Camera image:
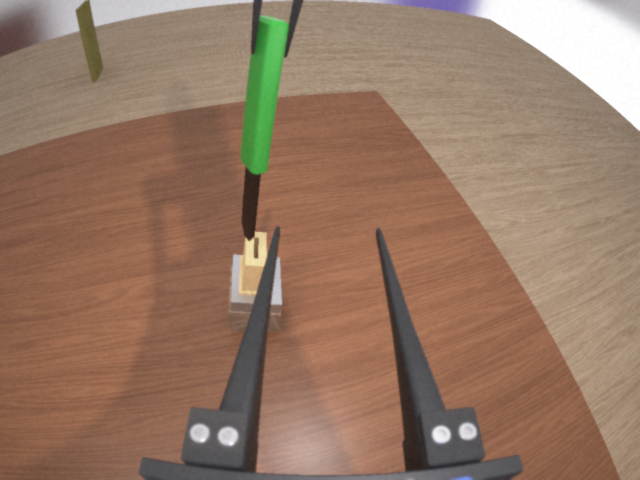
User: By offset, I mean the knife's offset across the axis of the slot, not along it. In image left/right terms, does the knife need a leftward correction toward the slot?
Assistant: No

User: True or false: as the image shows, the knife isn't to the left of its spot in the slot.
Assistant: False

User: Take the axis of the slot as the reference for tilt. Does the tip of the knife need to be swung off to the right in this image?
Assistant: No.

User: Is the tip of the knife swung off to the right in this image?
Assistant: Yes.

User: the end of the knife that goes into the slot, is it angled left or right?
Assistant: right

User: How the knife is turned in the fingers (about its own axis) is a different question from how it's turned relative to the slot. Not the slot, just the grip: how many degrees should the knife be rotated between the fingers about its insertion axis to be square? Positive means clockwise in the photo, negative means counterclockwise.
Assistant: 25.5°

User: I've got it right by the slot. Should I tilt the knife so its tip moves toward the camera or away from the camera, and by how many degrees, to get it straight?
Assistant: Tip away from the camera, 9.8°

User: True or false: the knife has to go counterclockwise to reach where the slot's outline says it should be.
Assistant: False.

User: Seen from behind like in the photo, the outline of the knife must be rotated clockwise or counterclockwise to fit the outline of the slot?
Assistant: clockwise
